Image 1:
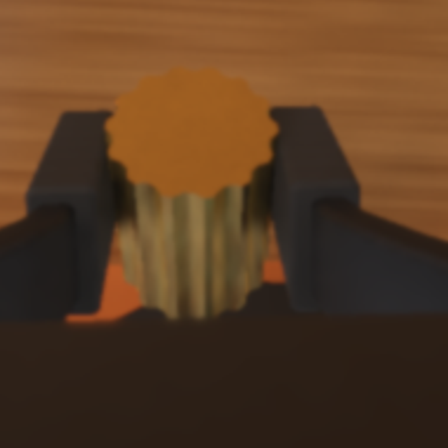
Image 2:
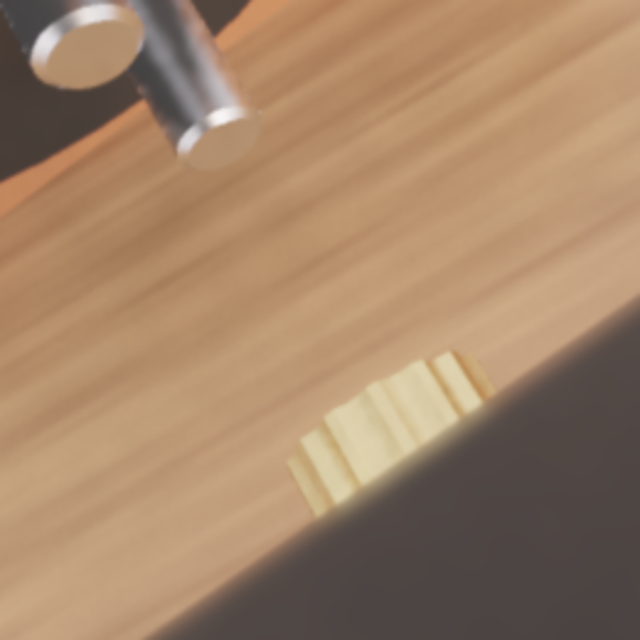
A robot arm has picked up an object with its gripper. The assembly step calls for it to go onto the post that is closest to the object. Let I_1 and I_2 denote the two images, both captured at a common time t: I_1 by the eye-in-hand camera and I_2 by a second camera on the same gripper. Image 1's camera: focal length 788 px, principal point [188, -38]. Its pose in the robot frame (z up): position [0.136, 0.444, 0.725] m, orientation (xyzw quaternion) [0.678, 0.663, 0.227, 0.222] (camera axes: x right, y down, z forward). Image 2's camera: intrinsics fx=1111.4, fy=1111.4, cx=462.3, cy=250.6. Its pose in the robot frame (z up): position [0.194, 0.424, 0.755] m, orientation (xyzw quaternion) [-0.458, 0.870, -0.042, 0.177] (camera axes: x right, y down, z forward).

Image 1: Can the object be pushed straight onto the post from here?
Yes. It's lined up and straight, so slide it straight on.

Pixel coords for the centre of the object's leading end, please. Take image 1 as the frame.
[194, 251]

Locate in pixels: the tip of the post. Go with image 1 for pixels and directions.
[196, 370]

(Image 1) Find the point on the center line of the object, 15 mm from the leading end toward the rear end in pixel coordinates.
[192, 168]

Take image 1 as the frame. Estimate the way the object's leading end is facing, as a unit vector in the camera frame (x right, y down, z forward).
[0.02, 0.80, 0.60]

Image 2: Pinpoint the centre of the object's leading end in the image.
[383, 414]

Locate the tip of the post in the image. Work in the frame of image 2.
[224, 144]

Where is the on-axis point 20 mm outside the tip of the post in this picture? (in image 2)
[332, 327]

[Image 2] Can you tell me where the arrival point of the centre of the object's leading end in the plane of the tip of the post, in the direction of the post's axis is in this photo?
[224, 144]

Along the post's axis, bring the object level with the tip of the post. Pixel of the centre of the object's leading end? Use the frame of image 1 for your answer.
[196, 370]

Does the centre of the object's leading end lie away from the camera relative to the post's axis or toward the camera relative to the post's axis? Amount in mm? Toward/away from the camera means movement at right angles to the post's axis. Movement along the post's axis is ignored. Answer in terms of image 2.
0.0 mm
